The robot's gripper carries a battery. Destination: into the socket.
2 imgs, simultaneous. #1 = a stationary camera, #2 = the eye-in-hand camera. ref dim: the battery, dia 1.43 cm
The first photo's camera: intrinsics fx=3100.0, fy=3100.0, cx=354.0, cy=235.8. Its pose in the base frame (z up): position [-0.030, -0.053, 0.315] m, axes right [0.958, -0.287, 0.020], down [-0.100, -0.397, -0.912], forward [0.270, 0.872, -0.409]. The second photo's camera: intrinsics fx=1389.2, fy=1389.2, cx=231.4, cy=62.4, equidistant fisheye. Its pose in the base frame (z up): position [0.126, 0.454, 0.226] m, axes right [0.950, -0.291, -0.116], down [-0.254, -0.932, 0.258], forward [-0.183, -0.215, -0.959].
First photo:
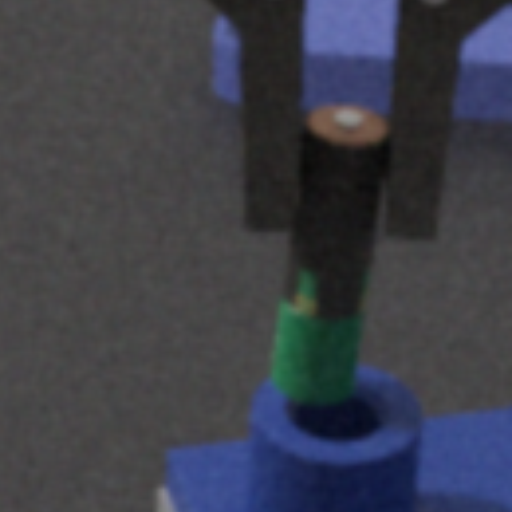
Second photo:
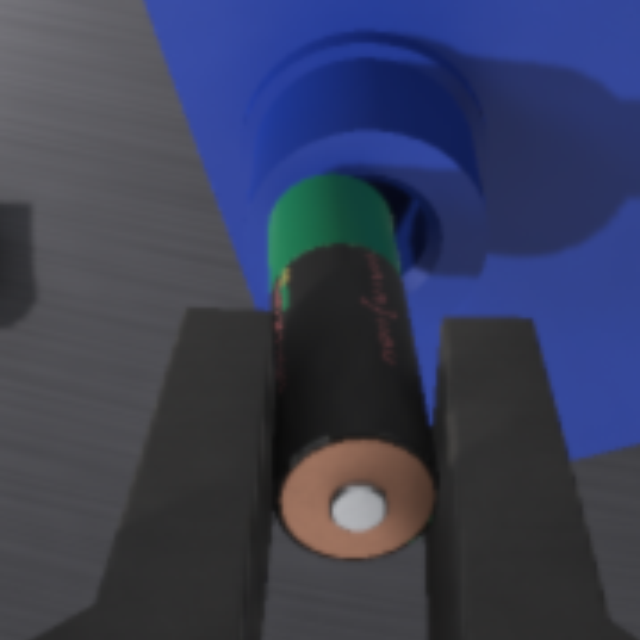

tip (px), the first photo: [313, 382]
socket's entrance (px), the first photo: [337, 411]
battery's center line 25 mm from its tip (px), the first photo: [330, 256]
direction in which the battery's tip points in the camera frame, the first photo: [-0.12, 0.86, 0.50]
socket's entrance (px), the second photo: [366, 241]
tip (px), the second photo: [330, 228]
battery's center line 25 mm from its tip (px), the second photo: [342, 344]
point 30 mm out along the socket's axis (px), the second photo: [370, 392]
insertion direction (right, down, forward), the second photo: [0.07, -0.39, 0.92]
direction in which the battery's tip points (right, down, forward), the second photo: [0.02, -0.35, 0.94]
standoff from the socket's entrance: 3 mm
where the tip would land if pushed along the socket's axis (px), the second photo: [330, 215]
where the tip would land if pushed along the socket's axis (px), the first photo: [312, 397]
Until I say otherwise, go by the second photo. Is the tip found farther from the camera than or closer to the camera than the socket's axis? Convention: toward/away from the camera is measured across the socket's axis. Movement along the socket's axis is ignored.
closer
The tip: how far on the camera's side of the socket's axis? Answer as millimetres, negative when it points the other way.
4
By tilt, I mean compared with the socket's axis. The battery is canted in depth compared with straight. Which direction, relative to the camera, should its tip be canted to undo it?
Toward the camera
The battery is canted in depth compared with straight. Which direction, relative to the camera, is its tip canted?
Away from the camera
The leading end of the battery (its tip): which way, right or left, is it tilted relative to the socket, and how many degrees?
Left, 3°
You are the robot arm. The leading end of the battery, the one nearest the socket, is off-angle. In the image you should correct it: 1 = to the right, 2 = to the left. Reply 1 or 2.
1
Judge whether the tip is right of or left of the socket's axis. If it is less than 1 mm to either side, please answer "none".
left
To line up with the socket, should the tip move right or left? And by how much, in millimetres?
4 mm right
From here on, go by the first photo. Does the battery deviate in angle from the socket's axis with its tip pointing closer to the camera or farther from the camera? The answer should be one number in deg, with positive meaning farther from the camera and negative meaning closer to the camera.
-2
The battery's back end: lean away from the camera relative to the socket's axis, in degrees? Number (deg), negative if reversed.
2
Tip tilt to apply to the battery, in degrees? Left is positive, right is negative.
-3°
